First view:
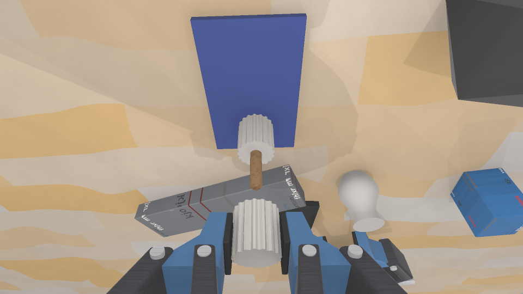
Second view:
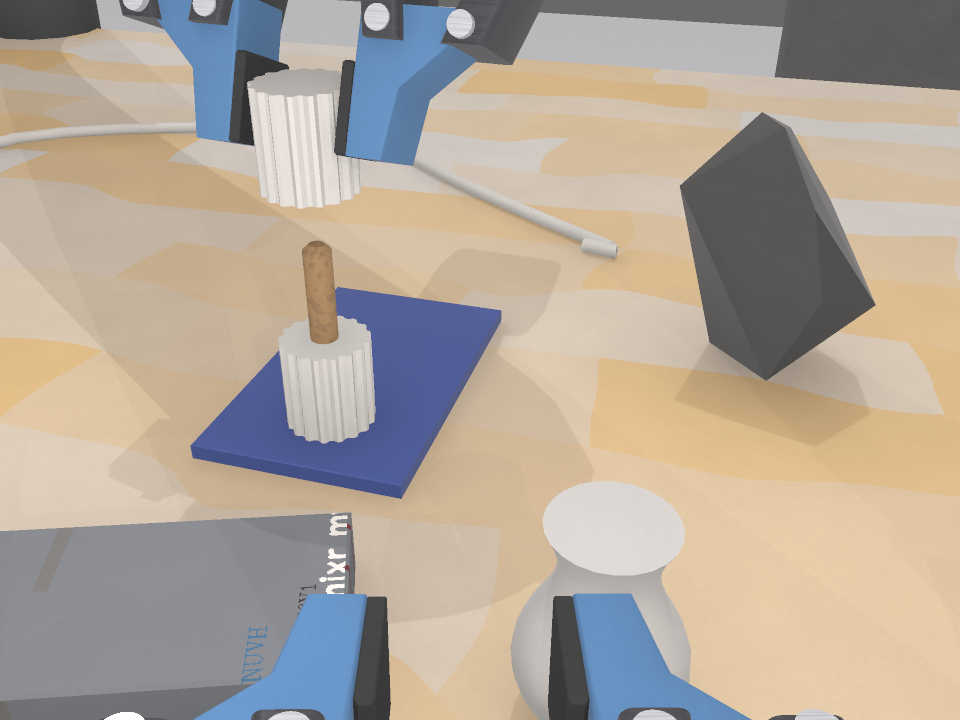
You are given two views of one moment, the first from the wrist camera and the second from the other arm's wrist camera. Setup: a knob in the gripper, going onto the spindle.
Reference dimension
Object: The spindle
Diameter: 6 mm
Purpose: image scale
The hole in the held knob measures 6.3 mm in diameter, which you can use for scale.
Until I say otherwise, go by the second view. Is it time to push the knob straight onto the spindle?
Yes. It's lined up and straight, so push it straight on.
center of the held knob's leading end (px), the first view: [256, 210]
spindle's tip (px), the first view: [256, 188]
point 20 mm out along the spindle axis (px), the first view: [256, 228]
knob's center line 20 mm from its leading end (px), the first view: [256, 256]
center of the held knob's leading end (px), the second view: [311, 189]
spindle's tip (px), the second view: [316, 243]
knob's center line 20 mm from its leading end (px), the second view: [301, 86]
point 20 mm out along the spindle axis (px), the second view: [307, 147]
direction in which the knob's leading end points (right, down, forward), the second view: [-0.01, 0.86, 0.52]
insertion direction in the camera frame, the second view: [-0.01, 0.86, 0.52]
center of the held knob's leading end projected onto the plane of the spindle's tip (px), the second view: [316, 243]
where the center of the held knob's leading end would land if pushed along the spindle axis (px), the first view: [256, 188]
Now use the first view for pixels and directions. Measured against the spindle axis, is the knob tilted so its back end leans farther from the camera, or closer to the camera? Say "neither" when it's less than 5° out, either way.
neither
